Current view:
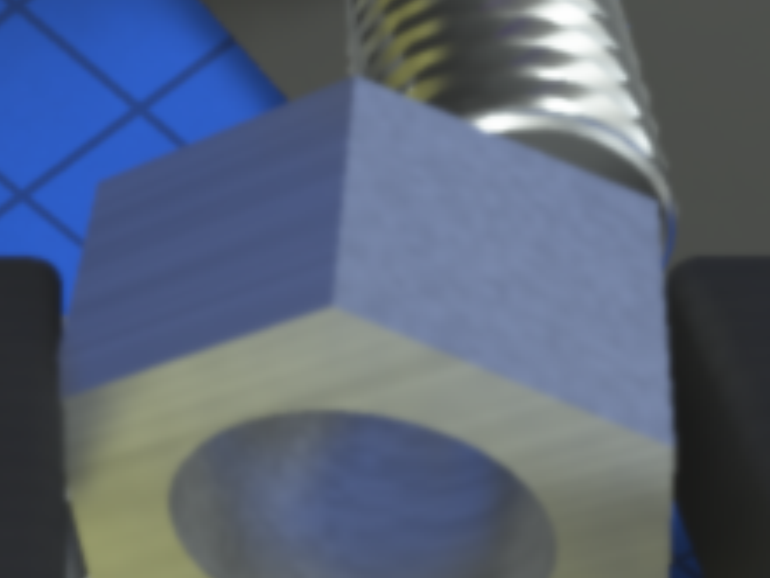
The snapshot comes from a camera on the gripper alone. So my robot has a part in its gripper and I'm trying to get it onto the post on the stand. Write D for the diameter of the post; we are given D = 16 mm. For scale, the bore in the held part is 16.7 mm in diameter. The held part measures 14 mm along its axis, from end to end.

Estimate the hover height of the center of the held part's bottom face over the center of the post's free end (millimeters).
5.8
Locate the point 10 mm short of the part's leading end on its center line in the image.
(363, 463)
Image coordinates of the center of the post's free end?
(520, 238)
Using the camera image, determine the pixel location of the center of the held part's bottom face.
(376, 292)
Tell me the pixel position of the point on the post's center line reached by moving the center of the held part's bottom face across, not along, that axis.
(534, 319)
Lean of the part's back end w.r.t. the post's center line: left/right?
left
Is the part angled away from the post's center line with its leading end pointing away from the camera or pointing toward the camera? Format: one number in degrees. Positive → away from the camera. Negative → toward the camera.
-5
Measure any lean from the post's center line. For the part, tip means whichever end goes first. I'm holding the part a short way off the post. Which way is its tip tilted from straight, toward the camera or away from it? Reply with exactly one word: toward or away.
toward
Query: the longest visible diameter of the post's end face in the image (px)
292
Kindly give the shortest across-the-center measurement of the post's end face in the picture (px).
213
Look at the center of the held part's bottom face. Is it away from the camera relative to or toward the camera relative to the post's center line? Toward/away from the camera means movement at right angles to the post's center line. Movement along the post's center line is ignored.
toward
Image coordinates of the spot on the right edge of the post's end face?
(668, 226)
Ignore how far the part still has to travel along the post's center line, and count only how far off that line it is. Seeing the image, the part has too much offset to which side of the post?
The left
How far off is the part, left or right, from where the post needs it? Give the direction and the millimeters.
7.3 mm left
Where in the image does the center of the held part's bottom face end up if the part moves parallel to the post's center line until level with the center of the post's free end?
(369, 213)
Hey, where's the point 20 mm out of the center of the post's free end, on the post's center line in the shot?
(576, 555)
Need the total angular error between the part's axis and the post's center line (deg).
9
